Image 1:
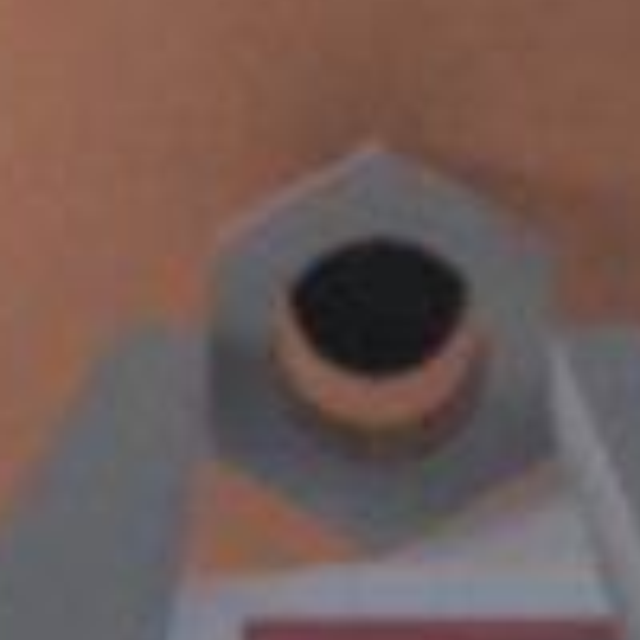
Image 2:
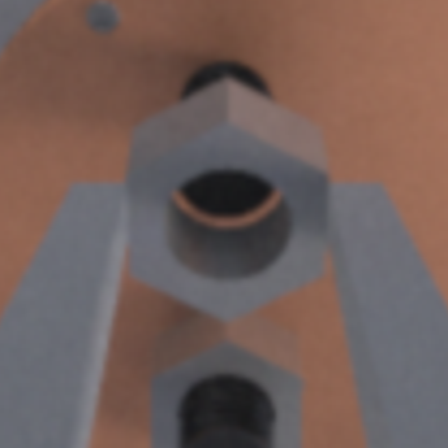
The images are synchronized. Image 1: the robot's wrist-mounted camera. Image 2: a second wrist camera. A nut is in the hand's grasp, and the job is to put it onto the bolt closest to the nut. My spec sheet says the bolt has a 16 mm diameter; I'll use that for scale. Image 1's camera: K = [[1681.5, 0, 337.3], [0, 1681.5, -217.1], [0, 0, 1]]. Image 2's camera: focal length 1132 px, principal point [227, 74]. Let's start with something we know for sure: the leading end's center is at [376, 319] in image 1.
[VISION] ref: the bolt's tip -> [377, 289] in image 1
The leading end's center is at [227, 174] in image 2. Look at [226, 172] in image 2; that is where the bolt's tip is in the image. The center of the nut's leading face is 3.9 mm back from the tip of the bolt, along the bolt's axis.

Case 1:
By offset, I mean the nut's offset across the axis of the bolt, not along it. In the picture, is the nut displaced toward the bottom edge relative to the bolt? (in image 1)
Yes
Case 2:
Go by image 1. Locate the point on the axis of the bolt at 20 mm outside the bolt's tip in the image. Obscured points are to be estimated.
[383, 356]
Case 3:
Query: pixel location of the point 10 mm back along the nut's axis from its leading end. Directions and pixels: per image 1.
[379, 342]
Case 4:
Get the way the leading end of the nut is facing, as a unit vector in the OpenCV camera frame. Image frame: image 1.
[0.00, 0.14, 0.99]
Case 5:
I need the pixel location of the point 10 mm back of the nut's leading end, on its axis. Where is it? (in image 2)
[227, 211]
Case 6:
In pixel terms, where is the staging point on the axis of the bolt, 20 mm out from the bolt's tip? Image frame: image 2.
[226, 237]
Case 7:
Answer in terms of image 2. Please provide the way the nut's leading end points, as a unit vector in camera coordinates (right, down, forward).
[0.00, -0.40, 0.92]
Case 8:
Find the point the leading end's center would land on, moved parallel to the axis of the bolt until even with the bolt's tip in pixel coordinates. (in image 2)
[227, 162]
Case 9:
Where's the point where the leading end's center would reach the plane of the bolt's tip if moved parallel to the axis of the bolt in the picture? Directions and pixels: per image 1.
[375, 307]
